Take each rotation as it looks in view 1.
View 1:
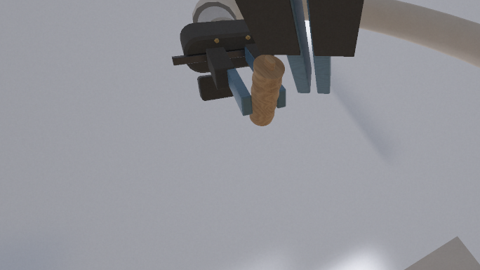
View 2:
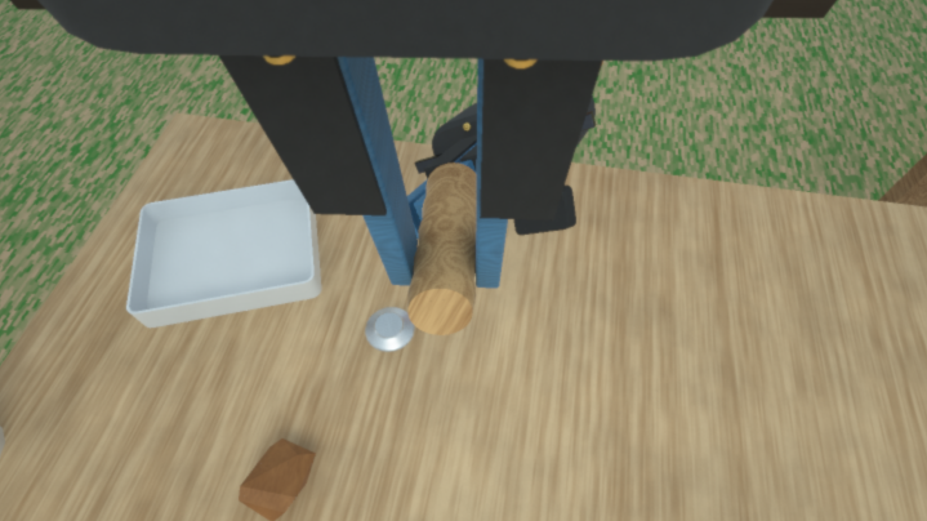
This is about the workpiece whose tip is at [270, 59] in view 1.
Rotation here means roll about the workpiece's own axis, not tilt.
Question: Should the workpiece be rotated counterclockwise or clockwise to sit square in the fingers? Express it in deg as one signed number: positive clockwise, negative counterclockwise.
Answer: 22
